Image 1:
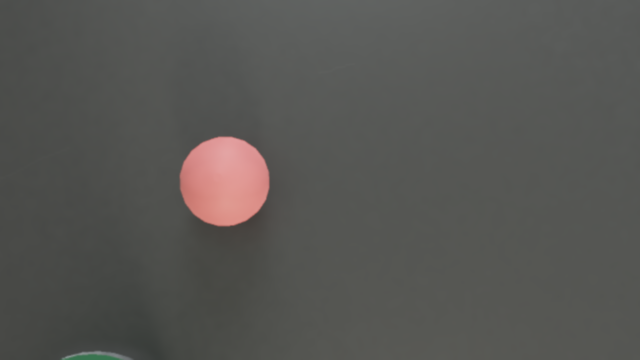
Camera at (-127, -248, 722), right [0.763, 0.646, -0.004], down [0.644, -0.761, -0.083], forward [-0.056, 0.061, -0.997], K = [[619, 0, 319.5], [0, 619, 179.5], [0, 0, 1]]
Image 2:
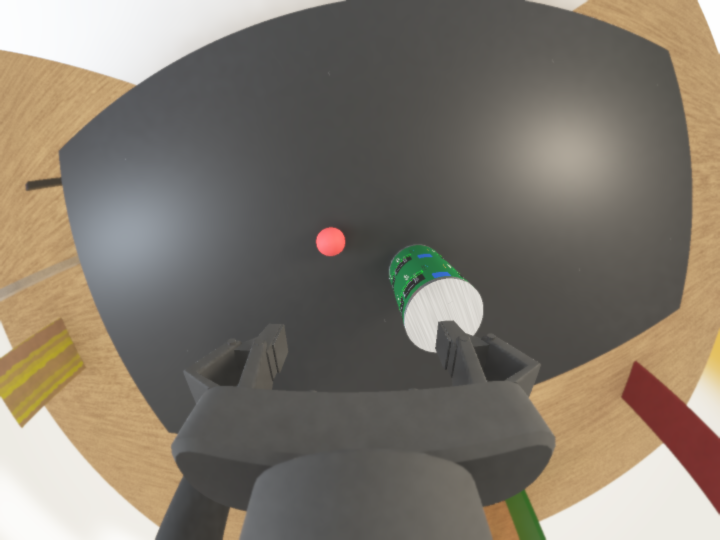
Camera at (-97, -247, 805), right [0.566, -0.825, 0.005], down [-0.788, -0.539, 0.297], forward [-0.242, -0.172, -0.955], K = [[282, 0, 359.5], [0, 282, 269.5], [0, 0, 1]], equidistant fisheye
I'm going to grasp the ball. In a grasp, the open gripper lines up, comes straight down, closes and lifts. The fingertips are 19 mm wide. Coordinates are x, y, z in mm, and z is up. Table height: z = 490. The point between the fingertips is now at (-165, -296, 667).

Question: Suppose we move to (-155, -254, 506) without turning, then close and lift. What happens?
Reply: It's held firmly, and lifts cleanly.

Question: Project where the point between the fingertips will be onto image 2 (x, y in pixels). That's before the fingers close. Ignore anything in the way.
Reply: (333, 233)

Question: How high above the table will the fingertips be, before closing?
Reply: 16 mm

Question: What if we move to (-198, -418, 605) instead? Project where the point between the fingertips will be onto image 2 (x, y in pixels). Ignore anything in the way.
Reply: (446, 387)

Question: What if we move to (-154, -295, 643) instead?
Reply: (369, 305)
